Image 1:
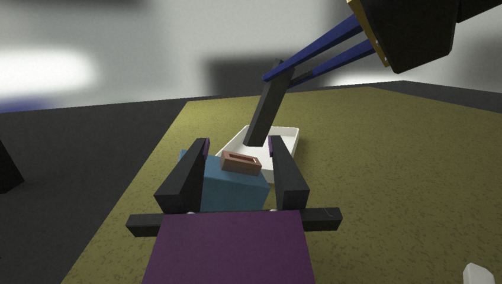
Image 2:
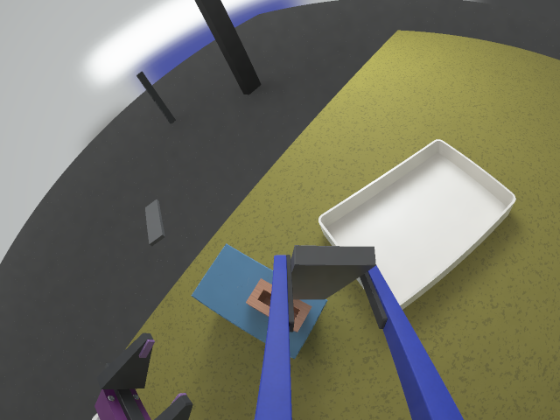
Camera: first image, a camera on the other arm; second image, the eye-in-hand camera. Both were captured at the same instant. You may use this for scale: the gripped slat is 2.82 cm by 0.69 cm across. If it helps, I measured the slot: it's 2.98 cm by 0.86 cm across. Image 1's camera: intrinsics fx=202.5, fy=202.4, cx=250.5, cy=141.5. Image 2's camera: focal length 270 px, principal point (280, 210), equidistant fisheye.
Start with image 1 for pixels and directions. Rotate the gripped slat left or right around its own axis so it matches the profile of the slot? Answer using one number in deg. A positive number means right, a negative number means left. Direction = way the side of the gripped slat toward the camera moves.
-28
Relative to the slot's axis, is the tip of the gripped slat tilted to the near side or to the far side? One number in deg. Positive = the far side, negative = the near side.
-1
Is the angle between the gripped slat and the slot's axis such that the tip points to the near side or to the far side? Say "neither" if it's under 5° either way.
neither
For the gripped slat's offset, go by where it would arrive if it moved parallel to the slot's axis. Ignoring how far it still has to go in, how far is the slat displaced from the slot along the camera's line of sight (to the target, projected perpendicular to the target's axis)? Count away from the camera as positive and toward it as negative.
+17 mm
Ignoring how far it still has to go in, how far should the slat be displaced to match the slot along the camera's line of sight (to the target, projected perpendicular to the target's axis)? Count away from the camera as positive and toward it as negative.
-17 mm
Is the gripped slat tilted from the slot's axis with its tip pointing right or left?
left
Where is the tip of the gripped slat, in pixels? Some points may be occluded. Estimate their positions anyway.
(252, 145)
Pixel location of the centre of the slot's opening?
(242, 157)
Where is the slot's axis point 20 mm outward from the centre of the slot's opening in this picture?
(248, 141)
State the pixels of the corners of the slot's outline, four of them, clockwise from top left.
(228, 153), (253, 158), (255, 162), (230, 157)
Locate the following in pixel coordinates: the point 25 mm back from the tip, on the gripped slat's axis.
(260, 125)
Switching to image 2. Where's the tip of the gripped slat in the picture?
(304, 294)
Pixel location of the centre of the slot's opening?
(278, 305)
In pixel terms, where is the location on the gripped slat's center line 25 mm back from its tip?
(308, 288)
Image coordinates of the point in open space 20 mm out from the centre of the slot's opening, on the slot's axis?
(278, 301)
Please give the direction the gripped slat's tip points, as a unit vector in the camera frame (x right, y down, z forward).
[-0.03, 0.43, 0.90]
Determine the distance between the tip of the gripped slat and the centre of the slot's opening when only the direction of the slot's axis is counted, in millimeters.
12
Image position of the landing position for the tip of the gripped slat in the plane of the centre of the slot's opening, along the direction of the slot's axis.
(302, 297)
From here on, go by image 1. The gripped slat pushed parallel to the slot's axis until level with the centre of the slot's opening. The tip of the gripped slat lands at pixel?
(249, 154)
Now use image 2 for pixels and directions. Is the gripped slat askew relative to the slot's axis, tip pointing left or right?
left
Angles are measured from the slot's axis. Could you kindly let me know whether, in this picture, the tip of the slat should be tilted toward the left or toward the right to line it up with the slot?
The tip should be tilted toward the right.
